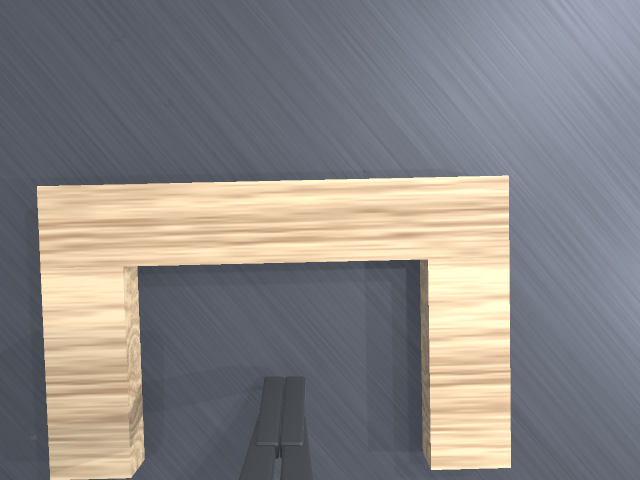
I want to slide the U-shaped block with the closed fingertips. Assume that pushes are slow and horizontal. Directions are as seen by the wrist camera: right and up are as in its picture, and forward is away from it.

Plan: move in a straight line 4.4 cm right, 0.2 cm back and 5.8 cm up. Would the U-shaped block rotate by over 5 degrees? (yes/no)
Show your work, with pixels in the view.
The push goes from (285, 383) to (422, 205).
In the view, it goes mostly up.
The center of mass is at (278, 290).
The push's line passes right of the center of mass.
Pushing up, right of the center of mass, turns it counterclockwise.
Answer: yes

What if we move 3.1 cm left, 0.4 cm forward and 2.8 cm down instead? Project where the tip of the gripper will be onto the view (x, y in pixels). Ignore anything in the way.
(193, 462)
